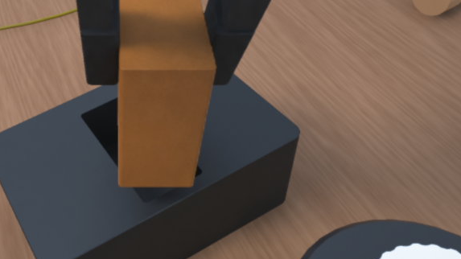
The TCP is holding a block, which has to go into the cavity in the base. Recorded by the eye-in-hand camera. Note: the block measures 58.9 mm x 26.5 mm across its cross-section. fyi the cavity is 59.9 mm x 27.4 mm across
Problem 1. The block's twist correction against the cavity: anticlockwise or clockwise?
The twist correction is anticlockwise.

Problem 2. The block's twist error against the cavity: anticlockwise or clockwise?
The twist error is clockwise.

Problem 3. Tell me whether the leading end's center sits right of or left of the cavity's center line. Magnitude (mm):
Right, 6.7 mm

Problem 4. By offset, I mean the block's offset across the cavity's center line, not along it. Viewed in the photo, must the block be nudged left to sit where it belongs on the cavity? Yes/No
Yes

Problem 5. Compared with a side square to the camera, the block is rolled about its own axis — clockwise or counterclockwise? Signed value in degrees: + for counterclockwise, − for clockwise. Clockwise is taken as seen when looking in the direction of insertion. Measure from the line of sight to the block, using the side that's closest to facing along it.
6.3

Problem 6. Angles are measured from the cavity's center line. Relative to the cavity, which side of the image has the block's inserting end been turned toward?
Left

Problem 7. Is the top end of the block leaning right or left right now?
Right

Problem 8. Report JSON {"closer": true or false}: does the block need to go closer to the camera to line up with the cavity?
{"closer": false}

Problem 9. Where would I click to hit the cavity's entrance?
(136, 141)

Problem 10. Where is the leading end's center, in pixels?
(151, 128)

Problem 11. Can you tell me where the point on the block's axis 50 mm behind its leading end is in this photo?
(160, 17)

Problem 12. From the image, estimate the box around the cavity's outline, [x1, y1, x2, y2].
[79, 91, 203, 204]

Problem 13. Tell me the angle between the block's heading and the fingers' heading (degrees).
24.4 deg

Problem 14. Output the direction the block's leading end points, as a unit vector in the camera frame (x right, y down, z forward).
[0.00, 0.68, 0.74]

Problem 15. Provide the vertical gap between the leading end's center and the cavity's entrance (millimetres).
15.3 mm

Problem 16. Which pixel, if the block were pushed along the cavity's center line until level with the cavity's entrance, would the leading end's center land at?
(154, 153)

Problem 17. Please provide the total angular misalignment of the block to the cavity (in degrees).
8.0 deg
